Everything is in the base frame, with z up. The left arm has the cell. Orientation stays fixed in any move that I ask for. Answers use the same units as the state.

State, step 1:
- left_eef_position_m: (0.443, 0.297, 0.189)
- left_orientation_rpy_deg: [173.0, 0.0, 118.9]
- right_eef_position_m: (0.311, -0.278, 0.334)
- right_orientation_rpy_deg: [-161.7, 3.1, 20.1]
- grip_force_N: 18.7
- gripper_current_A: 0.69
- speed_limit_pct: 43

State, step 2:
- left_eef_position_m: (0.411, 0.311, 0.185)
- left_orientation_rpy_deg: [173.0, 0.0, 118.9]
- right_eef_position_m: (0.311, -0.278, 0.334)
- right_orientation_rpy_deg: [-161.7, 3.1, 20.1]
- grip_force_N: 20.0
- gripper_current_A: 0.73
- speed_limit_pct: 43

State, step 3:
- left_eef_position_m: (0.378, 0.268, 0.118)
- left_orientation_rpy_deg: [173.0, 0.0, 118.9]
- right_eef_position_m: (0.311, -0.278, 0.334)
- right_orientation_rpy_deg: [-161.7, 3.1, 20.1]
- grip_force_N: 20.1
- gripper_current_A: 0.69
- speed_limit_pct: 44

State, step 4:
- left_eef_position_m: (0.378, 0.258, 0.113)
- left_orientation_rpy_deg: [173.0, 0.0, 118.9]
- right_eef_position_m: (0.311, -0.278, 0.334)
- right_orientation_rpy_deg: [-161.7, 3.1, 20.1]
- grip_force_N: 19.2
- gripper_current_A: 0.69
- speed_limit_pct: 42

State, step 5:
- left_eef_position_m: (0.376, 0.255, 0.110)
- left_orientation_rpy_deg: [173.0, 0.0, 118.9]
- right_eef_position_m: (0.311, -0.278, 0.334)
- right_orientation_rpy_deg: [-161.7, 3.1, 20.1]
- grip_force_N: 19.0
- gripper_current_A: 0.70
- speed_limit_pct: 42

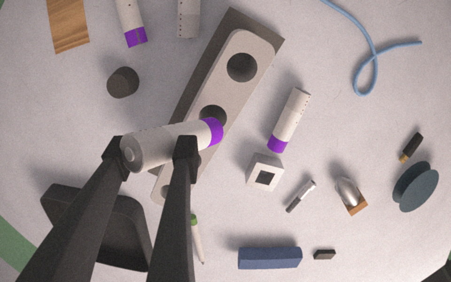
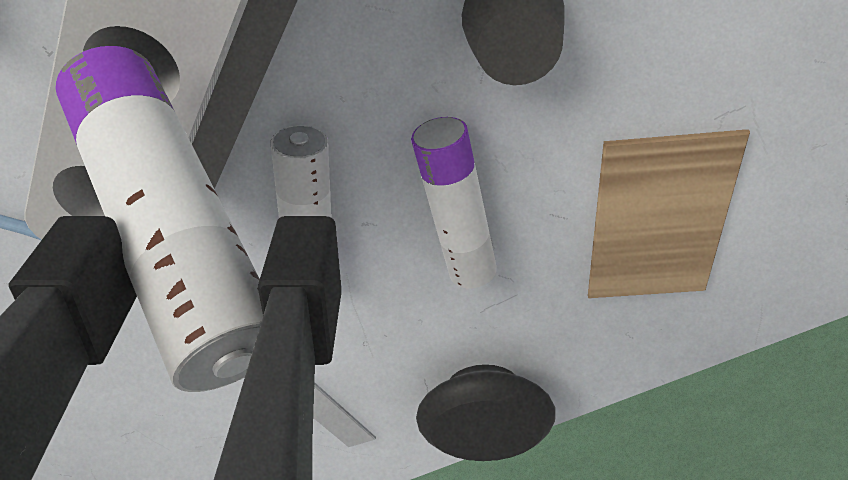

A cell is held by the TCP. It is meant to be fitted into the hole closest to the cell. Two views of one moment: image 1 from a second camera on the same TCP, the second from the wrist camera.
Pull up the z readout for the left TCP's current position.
0.110

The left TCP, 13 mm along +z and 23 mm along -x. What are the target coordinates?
(0.353, 0.255, 0.123)

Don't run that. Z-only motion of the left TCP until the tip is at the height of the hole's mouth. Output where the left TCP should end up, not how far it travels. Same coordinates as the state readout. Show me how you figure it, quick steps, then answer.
Now at (0.376, 0.255, 0.110)
Move by (0.000, 0.000, -0.012)
x: 0.376 + 0.000 = 0.376
y: 0.255 + 0.000 = 0.255
z: 0.110 - 0.012 = 0.098
Final answer: (0.376, 0.255, 0.098)

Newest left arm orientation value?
[173.0, 0.0, 118.9]
